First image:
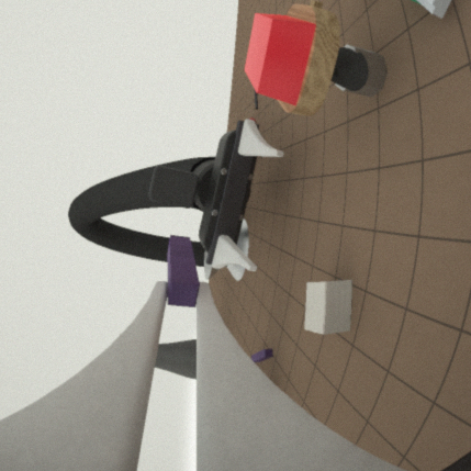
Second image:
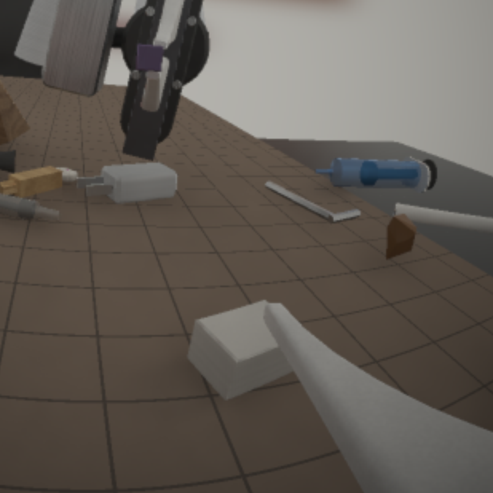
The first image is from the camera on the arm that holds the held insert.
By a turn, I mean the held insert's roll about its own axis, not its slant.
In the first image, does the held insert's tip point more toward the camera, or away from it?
Away

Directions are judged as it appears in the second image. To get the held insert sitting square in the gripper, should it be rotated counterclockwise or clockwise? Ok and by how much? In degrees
Clockwise, 9 degrees
